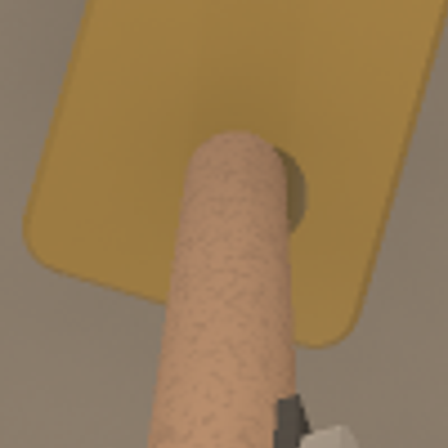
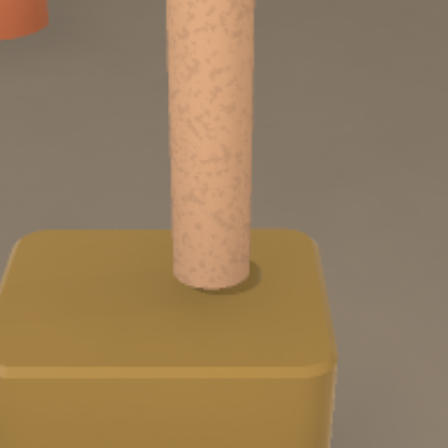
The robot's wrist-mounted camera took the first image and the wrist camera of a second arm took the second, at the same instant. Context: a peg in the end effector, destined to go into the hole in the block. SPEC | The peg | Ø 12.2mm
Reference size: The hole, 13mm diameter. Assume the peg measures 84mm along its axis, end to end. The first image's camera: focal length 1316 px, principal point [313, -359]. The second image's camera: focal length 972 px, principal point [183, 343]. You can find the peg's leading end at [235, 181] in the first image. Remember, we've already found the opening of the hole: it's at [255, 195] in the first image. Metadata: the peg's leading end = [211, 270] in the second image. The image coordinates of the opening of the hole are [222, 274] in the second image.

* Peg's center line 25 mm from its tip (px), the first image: [231, 278]
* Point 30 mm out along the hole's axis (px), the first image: [239, 313]
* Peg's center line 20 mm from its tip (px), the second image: [211, 150]
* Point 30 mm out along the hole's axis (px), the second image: [223, 96]
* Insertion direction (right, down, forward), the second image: [0.02, 0.82, 0.57]
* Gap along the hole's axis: 2.4 mm
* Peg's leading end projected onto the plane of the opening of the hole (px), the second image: [211, 283]
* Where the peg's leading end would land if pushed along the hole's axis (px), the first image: [236, 174]
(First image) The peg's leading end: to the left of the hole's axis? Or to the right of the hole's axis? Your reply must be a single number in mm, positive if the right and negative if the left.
-2.6
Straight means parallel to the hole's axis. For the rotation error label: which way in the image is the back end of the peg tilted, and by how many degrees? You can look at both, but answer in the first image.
Right, 3°
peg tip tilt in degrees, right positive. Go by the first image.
-3
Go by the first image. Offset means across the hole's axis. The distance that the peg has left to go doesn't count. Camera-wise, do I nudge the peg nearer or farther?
farther
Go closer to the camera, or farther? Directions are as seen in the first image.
Farther.
